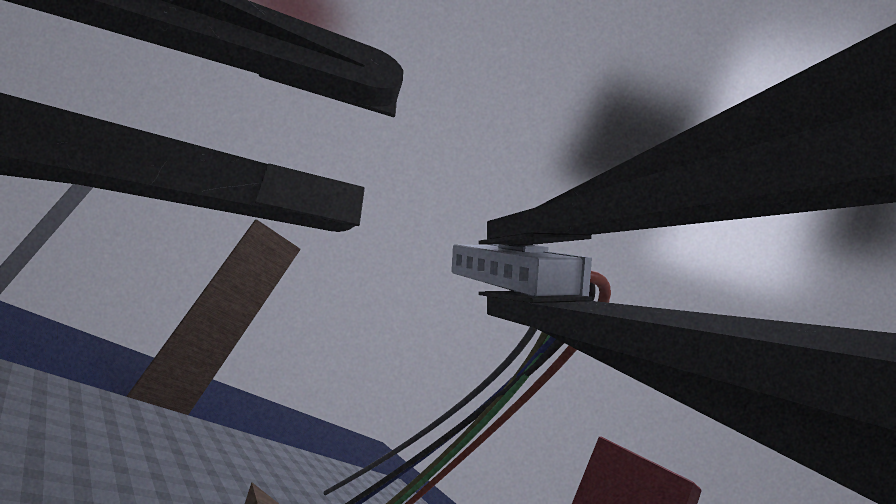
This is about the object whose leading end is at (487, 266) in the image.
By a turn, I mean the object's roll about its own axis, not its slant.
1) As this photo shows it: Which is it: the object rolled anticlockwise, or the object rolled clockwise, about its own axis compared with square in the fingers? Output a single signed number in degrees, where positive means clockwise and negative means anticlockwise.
6.9

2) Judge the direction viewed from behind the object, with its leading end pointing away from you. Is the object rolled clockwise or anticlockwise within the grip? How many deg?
6.9° anticlockwise
